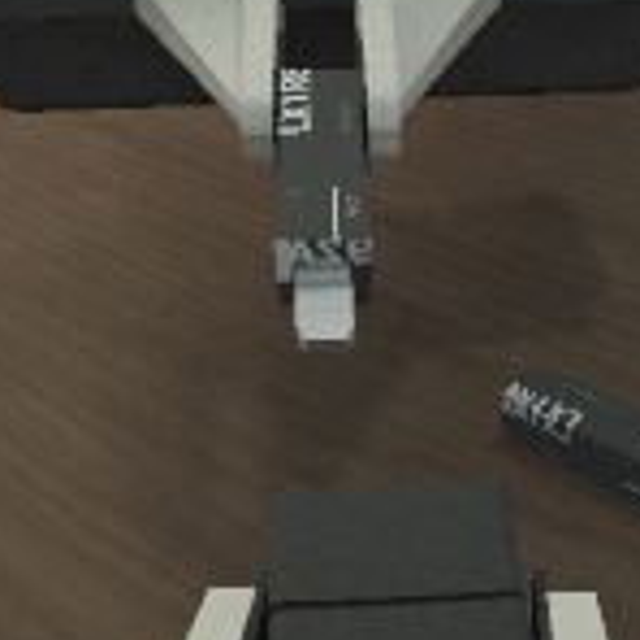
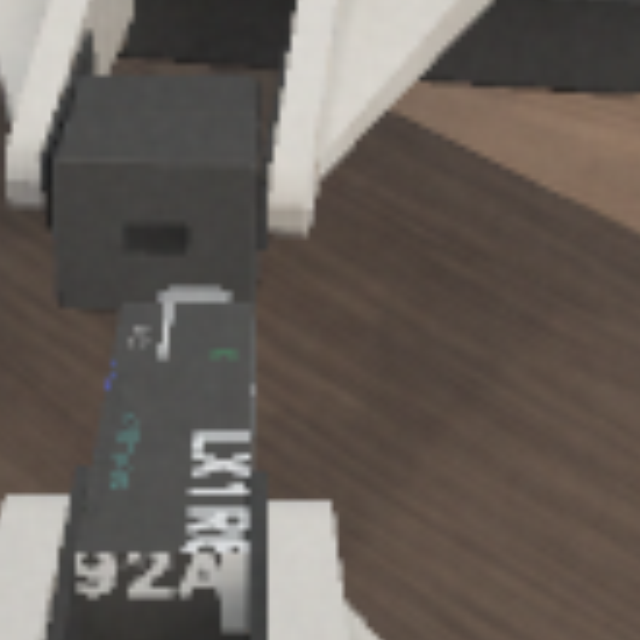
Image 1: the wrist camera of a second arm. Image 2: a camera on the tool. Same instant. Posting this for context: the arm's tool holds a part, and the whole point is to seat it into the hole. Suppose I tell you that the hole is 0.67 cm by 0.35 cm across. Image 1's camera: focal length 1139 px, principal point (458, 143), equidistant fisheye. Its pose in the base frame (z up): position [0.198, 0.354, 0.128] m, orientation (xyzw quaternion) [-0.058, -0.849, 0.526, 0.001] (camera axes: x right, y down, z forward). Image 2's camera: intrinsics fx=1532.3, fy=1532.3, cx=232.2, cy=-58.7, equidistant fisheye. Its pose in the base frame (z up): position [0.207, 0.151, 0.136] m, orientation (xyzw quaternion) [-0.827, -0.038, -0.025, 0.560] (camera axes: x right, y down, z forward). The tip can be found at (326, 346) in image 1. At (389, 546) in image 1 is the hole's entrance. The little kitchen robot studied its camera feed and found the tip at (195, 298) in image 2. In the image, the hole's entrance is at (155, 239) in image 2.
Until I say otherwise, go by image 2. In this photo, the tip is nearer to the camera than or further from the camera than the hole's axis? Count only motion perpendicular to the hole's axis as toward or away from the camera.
Nearer
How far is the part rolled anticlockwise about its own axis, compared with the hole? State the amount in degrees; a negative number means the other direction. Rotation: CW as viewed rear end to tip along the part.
1.2
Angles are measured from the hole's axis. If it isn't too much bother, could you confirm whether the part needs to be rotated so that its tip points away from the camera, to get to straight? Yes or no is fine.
No
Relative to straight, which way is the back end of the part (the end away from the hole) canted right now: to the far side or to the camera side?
Camera side
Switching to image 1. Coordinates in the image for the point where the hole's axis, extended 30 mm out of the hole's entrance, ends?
(373, 333)
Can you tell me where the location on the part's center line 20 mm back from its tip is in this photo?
(322, 221)
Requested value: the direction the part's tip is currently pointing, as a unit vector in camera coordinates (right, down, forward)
[0.11, 0.59, -0.80]
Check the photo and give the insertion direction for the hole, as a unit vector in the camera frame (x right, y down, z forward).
[0.10, 0.52, -0.85]
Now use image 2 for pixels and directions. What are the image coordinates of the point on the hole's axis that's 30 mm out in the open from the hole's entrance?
(128, 403)
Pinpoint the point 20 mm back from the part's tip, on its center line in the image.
(183, 411)
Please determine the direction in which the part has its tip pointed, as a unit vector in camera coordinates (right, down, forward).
[0.02, -0.21, 0.98]
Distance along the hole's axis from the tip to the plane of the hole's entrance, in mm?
21.7 mm
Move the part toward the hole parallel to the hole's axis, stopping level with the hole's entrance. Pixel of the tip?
(206, 190)
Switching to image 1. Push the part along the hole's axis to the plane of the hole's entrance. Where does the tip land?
(330, 509)
